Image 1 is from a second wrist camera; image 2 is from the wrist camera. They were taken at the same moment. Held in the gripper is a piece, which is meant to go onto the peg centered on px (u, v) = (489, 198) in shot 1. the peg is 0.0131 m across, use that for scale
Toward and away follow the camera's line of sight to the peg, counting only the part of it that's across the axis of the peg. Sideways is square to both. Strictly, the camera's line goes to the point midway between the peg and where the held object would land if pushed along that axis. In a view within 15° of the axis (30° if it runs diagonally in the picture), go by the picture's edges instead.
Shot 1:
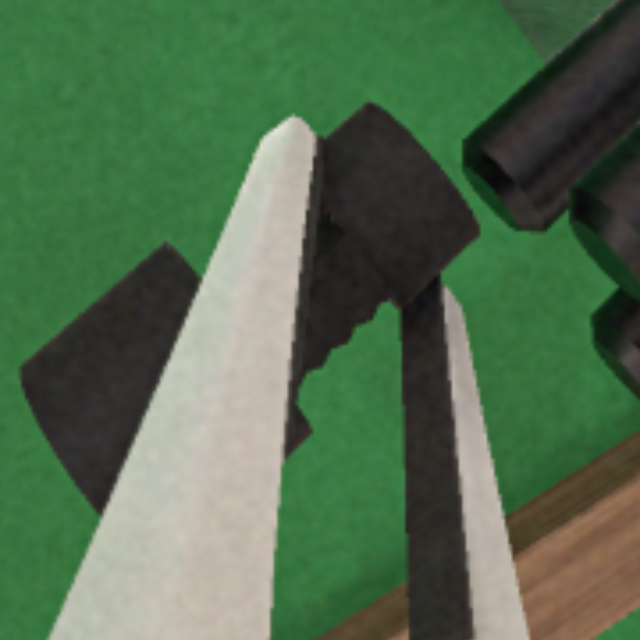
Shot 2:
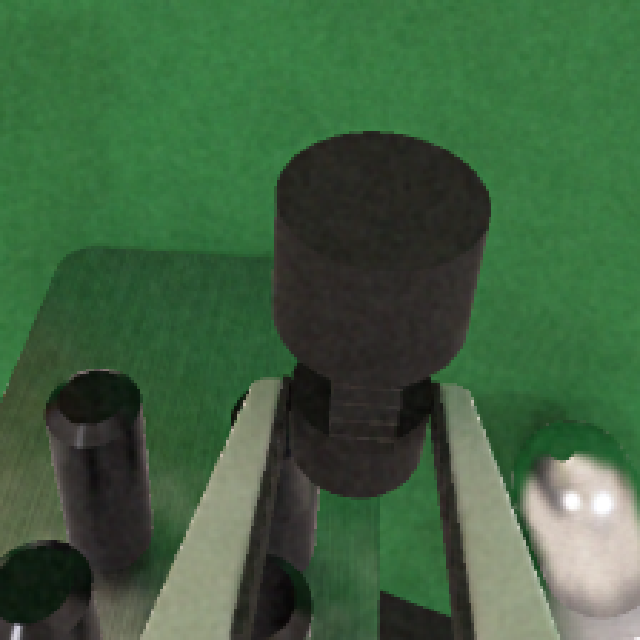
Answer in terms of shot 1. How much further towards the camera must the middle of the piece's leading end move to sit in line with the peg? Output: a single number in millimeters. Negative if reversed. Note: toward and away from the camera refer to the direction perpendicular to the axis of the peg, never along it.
-11.0
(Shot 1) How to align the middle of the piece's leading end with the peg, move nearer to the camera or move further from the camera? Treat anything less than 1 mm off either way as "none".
further
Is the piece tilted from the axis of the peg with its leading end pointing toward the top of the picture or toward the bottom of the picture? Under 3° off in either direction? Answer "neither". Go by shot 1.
neither
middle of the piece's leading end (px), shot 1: (423, 166)
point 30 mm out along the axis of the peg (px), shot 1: (278, 395)
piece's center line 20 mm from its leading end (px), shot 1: (270, 305)
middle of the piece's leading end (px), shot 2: (356, 438)
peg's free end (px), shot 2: (278, 409)
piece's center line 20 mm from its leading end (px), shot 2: (368, 332)
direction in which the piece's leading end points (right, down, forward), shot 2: [-0.07, 0.83, 0.56]
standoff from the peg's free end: 5.0 mm
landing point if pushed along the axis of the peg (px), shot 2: (353, 462)
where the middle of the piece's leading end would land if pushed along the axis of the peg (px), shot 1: (458, 134)
